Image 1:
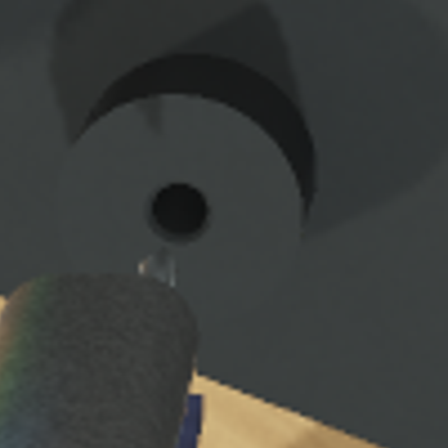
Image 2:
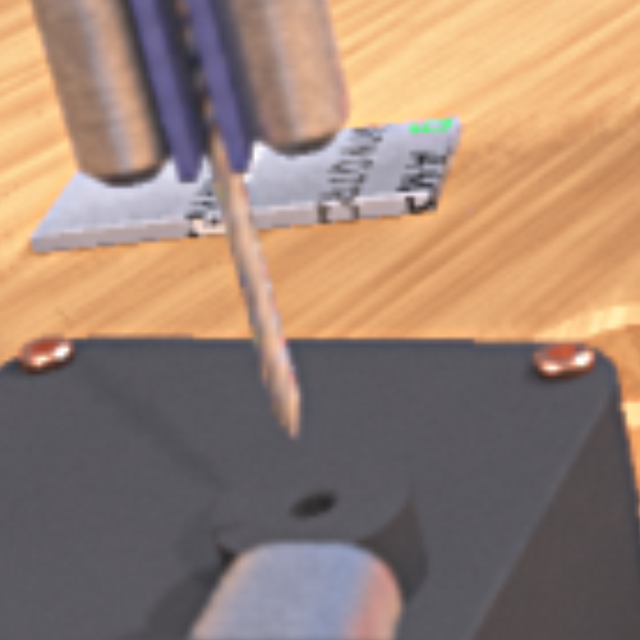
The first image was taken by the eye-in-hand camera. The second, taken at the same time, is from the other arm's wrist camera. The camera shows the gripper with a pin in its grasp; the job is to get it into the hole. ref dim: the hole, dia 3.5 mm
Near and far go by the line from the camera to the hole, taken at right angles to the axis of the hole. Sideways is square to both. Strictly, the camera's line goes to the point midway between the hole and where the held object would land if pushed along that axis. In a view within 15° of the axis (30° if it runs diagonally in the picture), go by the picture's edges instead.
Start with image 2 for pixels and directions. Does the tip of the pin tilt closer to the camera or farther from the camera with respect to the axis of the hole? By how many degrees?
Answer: Closer, 3°
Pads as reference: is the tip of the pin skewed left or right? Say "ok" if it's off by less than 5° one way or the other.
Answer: ok
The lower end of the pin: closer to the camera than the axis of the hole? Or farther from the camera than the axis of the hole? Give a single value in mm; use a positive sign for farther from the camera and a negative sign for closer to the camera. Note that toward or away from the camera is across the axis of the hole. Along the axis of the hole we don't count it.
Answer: 0.0
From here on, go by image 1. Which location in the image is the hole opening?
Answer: [178, 212]
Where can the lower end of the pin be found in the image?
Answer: [163, 248]
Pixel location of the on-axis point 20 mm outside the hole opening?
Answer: [119, 357]
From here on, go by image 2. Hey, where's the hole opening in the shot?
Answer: [311, 502]
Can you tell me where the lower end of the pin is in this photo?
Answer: [295, 441]
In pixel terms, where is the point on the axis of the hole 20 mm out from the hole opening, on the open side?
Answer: [252, 274]
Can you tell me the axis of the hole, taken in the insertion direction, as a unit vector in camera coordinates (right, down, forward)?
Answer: [0.15, 0.87, 0.46]
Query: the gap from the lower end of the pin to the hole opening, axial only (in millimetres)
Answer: 5.6 mm
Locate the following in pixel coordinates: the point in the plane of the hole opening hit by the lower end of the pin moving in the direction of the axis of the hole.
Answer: [311, 502]
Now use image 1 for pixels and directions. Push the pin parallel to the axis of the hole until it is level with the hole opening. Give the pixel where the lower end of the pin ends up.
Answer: [178, 212]
